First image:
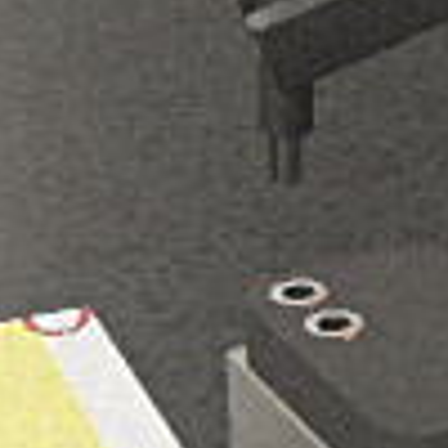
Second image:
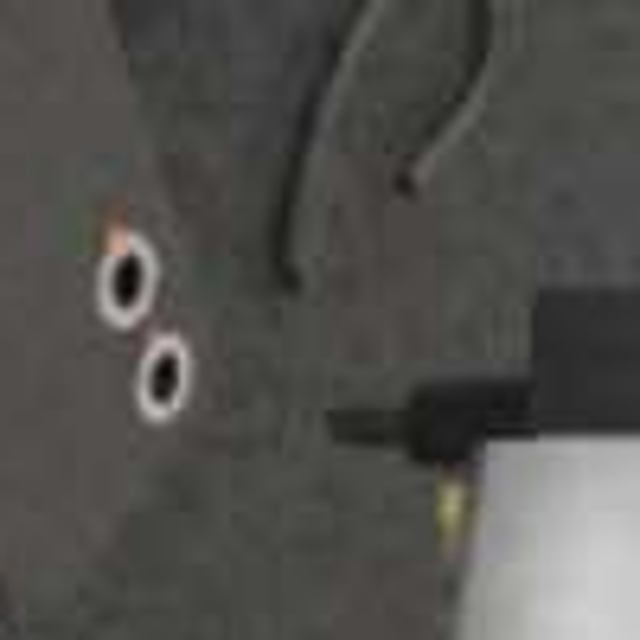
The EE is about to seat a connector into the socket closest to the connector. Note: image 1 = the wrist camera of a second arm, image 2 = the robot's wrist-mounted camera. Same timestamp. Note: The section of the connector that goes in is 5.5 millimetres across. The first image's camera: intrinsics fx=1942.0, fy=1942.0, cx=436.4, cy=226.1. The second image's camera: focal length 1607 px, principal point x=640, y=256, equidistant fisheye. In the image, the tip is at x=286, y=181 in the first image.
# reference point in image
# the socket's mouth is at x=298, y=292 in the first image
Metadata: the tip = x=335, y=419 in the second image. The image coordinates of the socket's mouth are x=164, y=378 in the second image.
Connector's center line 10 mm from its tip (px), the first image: x=285, y=131
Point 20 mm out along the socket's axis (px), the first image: x=295, y=187
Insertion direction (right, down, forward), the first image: [0.00, 0.92, 0.40]
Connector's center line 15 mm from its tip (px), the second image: x=461, y=424
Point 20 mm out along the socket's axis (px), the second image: x=321, y=412
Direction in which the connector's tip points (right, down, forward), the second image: [-0.93, 0.02, 0.37]
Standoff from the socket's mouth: 20.8 mm
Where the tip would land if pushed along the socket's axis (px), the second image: x=172, y=384
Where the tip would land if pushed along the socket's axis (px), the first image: x=289, y=289

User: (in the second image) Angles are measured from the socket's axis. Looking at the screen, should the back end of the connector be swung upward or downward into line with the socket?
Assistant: downward

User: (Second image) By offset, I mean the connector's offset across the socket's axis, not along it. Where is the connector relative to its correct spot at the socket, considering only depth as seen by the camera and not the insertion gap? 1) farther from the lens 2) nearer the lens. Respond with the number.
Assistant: 1

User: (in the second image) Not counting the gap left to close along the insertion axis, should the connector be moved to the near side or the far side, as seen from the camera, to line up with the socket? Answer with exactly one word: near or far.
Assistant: near

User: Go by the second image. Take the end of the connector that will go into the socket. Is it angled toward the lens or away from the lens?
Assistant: Away from the lens

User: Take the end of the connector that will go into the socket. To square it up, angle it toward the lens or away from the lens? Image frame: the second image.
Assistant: Toward the lens
